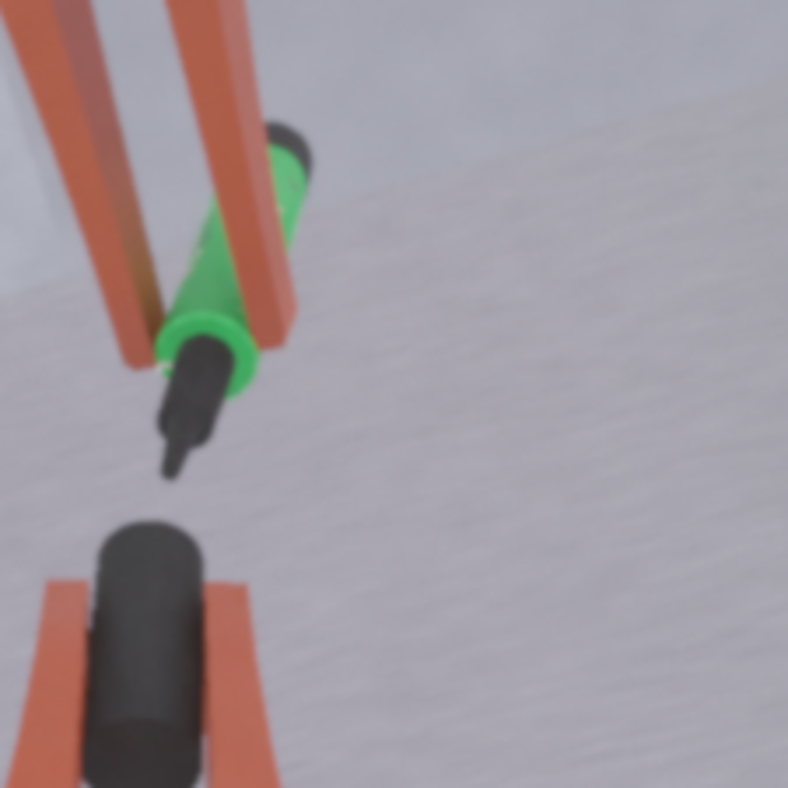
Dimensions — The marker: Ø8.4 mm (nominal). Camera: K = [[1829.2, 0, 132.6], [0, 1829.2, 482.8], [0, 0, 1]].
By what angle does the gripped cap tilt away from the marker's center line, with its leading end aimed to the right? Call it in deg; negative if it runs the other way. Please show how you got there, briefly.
Leading end at (150, 562)
30 mm back along its center line: (141, 743)
If it were straight, that would be at (95, 738)
The difference has a component of 45.3 px to the right
At about 10.16 px/mm, that's 45.3 / 10.16 = 4.5 mm
Its back end leans asin(4.5 / 30) = 9° that way, so its leading end points to the left
=> -9
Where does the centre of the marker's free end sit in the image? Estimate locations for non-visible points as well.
(169, 472)
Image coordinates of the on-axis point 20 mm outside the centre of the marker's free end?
(138, 568)
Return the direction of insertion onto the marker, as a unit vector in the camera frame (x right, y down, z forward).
[0.19, -0.54, 0.82]
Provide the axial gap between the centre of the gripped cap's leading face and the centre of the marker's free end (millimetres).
19.8 mm
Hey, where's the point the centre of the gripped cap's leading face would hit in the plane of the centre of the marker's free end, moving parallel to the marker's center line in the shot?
(180, 467)
